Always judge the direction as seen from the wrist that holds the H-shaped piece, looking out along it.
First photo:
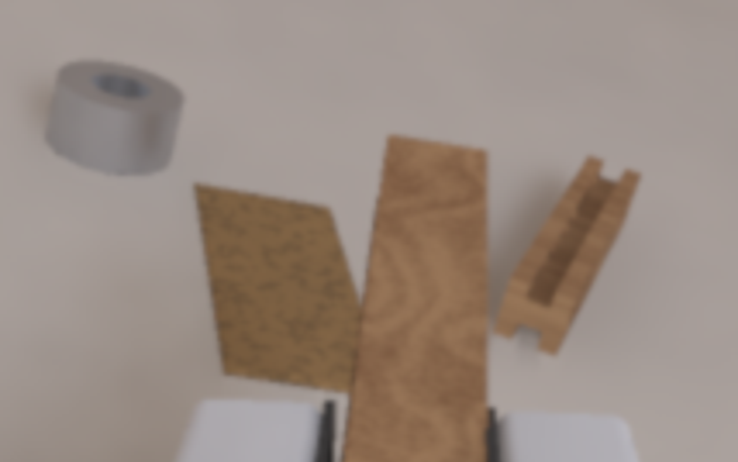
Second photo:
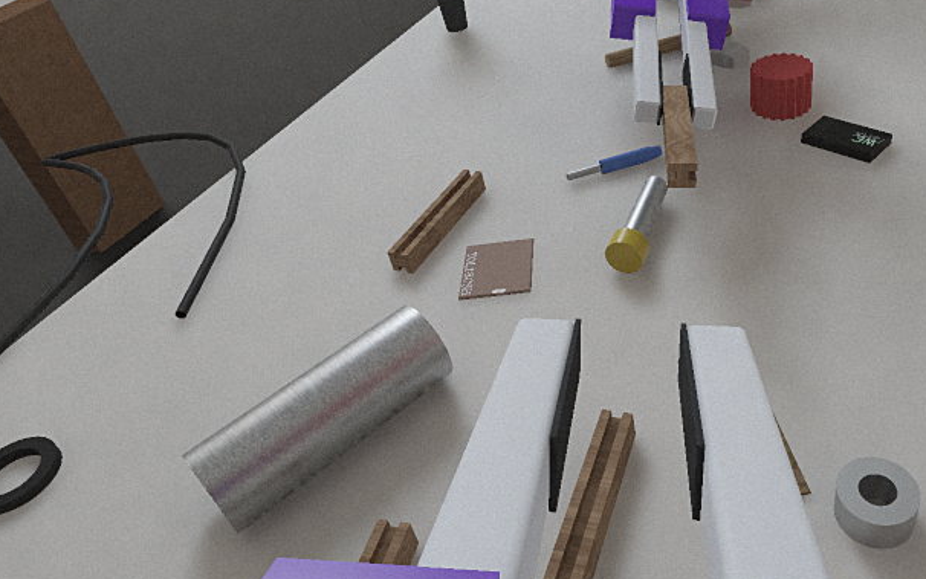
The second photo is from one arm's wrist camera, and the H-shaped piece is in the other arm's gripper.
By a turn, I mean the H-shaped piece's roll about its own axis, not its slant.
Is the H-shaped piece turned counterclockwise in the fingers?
No

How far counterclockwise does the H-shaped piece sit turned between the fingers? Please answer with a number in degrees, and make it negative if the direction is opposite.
-8
